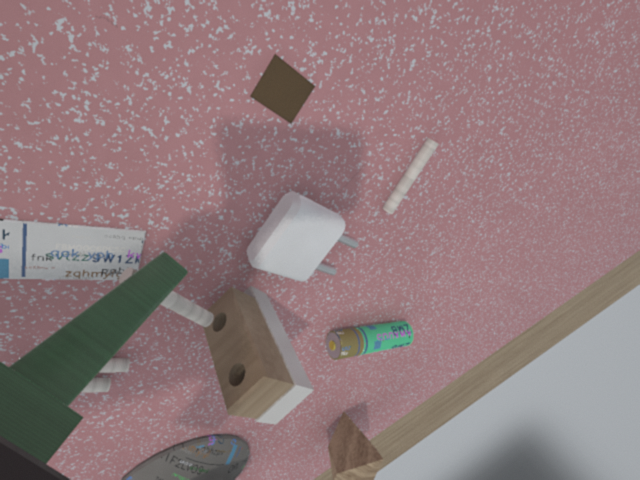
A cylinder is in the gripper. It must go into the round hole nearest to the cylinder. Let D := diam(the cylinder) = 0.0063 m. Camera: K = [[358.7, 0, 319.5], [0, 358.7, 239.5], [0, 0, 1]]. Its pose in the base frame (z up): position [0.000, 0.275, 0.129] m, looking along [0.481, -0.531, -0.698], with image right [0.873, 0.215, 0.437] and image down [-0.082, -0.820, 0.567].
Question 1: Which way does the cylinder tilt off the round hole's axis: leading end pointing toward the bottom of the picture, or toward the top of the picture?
down
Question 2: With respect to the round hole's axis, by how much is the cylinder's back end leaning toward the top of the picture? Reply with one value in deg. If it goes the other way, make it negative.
6
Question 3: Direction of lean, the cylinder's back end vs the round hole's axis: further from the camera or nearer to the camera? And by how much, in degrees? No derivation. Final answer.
nearer, 4°
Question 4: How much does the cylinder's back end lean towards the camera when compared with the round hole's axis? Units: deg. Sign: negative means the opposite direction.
4
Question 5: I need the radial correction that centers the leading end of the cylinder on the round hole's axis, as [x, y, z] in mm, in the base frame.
[0.6, 0.8, -0.1]
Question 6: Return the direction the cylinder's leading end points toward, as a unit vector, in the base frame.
[0.70, -0.71, 0.00]
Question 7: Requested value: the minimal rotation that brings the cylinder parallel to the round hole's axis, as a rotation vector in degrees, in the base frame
[0, 0, 7]
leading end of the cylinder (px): (207, 319)
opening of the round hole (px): (219, 321)
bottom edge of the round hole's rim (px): (215, 331)
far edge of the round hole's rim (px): (213, 319)
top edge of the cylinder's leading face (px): (211, 312)
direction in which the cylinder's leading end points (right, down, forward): [0.46, 0.53, 0.71]
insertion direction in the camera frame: [0.55, 0.45, 0.71]
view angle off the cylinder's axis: 50°
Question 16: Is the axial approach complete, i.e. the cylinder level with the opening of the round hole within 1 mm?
no
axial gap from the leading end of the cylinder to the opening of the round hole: 5.8 mm
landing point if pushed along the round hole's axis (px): (217, 323)
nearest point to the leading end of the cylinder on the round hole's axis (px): (209, 318)
